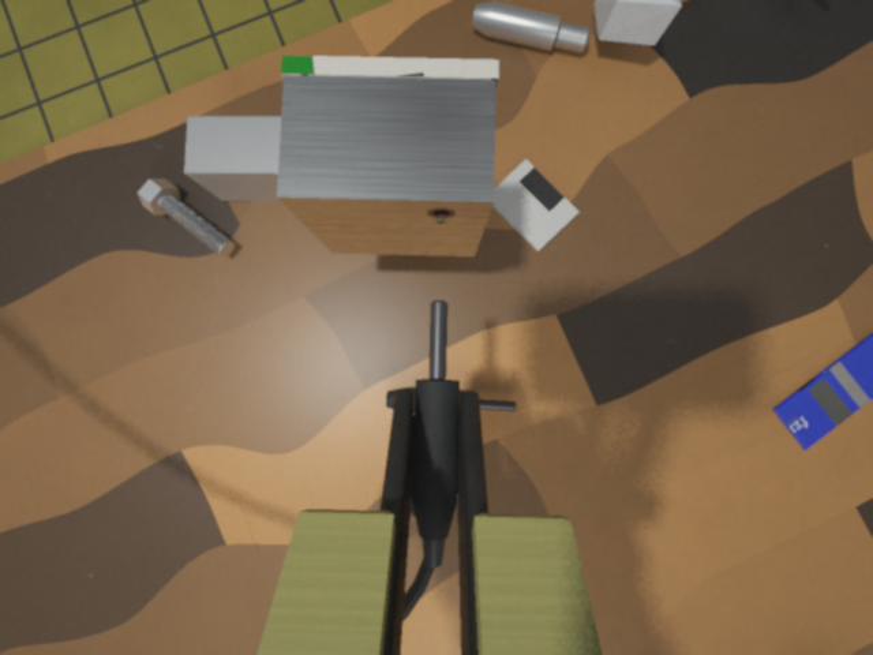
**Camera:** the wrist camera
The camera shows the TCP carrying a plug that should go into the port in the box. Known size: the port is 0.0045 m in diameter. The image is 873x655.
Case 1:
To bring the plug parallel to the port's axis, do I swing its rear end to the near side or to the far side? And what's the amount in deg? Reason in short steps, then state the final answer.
If it were straight, the plug would be seen about 82° from end-on
It's seen about 82° from end-on
Its rear end leans 82 - 82 = 0°
Final answer: 0°

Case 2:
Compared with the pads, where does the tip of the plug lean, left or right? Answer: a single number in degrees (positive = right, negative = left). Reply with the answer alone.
0

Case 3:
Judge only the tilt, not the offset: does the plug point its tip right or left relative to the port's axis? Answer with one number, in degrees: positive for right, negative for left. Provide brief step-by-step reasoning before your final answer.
Tip at [439, 301]
50 mm back along its center line: [433, 527]
If it were straight, that would be at [433, 527]
The difference has a component of 0.0 px right
At about 4.56 px/mm, that's 0.0 / 4.56 = 0.0 mm
Its rear end leans asin(0.0 / 50) = 0° that way
Final answer: 0

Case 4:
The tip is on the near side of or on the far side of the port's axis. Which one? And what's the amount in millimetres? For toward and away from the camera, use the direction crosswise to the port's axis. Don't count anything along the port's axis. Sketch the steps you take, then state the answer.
Tip at [439, 301], port at [441, 213]
Gap along the axis ≈ 20.7 mm
Pushed straight in, it lands at [441, 213]
Its miss has a component of 0.1 px to the near side
Scale that way ≈ 1.55 px/mm
Offset = 0.1 / 1.55 = 0.1 mm
Final answer: near side, 0.1 mm
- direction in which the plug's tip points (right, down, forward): [0.02, -1.00, 0.08]
